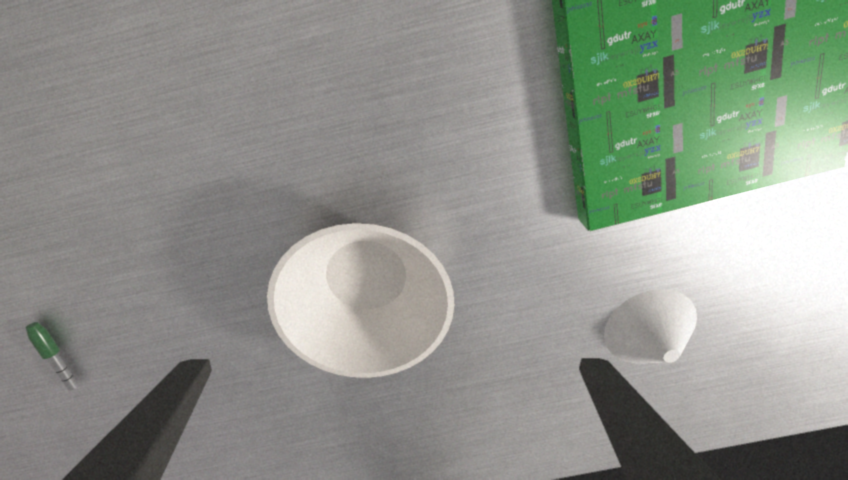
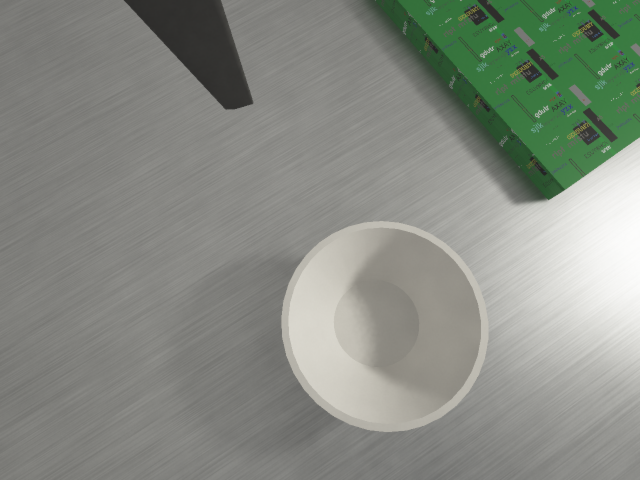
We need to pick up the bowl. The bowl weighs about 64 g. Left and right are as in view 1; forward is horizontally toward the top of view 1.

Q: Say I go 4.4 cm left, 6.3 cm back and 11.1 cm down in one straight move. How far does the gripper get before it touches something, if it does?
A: All the way
